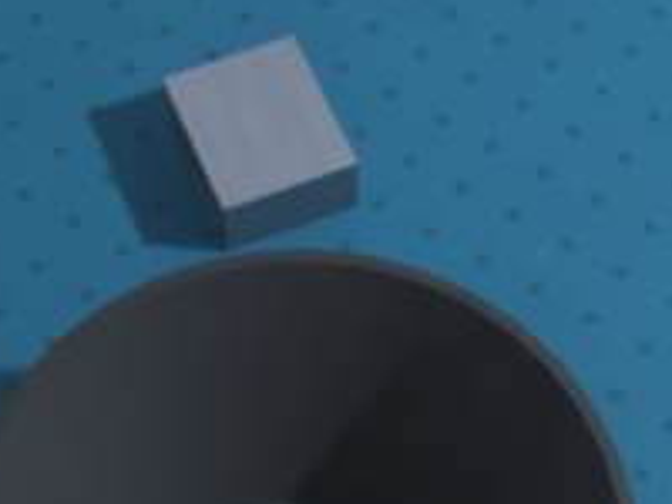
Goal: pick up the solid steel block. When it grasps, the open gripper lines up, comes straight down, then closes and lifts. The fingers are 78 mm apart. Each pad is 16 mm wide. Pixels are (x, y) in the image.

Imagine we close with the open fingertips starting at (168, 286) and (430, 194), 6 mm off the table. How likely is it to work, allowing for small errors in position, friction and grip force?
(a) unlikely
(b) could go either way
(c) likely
b
